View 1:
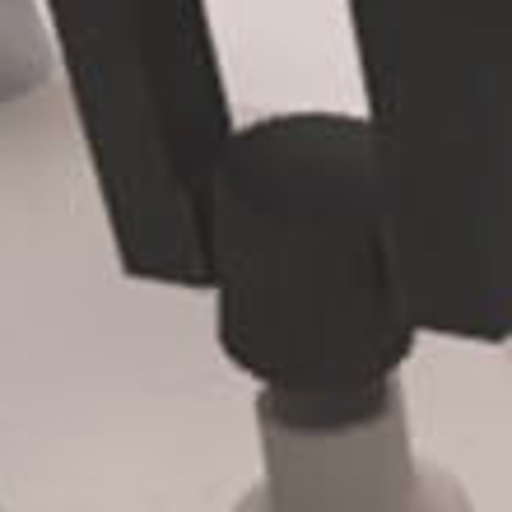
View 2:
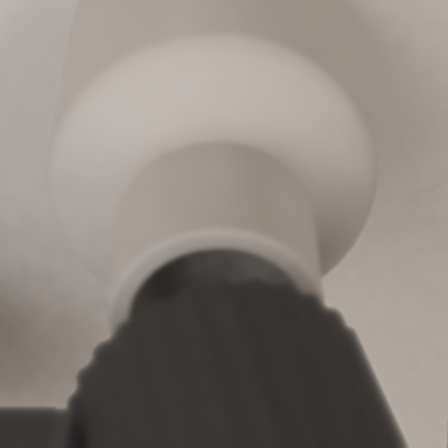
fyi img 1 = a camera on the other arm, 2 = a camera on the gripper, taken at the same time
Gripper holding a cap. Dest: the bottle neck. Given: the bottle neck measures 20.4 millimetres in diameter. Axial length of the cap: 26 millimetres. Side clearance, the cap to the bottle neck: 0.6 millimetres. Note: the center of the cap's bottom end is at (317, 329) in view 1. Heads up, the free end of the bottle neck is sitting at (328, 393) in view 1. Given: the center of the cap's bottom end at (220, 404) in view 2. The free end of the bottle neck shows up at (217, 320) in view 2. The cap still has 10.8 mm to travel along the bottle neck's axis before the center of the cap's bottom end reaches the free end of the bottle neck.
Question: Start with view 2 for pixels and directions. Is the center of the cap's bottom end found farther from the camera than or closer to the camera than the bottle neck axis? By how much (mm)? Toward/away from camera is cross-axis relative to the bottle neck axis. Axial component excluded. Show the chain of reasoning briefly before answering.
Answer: View 2: leading end at (220, 404), bottle neck at (217, 320)
View 1: leading end at (317, 329), bottle neck at (328, 393)
Let g be the gap along the axis, d the offset away from view 2's camera, and s the offset to the right in view 2
s ≈ 0.0 mm
In view 2 it looks 7.1 mm out along the axis: 0.63 g + 0.78 d = 7.1
In view 1 it looks 8.7 mm out along the axis: 0.82 g - 0.43 d - 0.36 s = 8.7
Solving: g = 10.8 mm, d = 0.4 mm
=> 0.4 mm farther
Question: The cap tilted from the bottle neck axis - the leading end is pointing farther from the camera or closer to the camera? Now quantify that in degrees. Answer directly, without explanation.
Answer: 0 degrees
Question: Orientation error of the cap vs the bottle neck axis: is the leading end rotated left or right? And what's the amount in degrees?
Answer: 11 degrees left
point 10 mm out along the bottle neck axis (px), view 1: (320, 332)
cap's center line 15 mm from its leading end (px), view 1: (321, 239)
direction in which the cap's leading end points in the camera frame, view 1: [-0.16, 0.78, 0.60]
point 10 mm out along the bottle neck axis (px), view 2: (219, 394)
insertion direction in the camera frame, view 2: [-0.08, -0.45, 0.89]
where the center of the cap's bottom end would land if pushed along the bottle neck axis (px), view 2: (218, 324)
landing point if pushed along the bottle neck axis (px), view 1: (327, 394)
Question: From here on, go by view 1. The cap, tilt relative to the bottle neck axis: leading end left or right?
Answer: left
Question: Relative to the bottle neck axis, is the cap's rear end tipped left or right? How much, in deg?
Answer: 8 degrees right
